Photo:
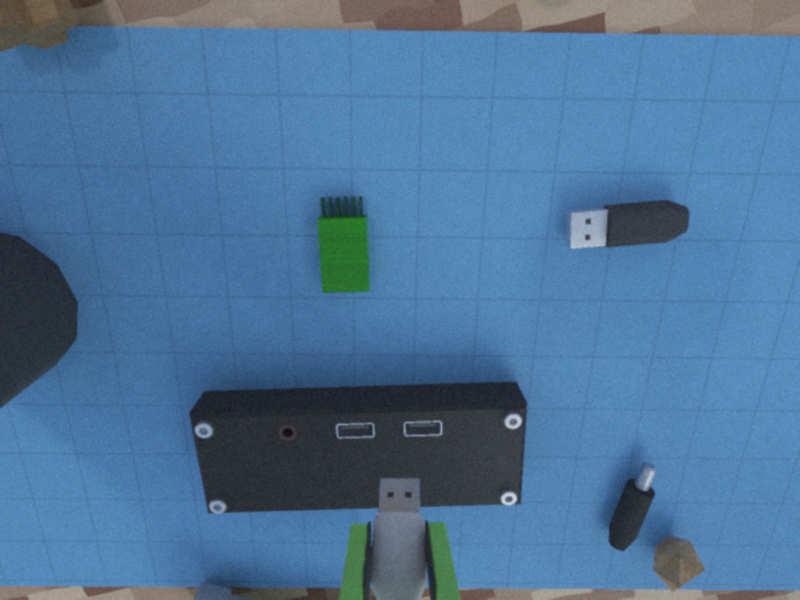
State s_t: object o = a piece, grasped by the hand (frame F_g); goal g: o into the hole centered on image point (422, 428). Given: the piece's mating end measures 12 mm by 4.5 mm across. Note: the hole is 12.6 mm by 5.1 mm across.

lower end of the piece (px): (399, 482)
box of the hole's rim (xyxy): [405, 421, 440, 435]
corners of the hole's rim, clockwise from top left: (405, 422), (440, 421), (440, 434), (405, 435)
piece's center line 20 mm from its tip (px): (398, 546)
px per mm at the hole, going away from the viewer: 2.4
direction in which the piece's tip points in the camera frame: [0.03, -0.61, 0.79]
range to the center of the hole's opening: 18.4 cm
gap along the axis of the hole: 26 mm
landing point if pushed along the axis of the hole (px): (398, 433)
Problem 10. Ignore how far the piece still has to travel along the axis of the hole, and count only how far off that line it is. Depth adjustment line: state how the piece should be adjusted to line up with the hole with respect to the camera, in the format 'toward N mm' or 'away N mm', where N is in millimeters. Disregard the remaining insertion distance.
toward 1 mm
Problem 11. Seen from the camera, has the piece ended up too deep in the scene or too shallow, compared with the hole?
Too deep
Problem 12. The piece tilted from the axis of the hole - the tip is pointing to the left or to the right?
right
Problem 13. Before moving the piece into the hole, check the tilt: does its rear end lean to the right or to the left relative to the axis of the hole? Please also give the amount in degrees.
3 degrees left
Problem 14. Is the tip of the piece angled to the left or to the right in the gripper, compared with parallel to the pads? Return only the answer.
right
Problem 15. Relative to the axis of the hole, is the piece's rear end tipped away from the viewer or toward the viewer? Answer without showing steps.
away
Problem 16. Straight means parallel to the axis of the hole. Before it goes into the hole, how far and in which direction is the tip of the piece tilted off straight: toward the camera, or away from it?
18° toward the camera
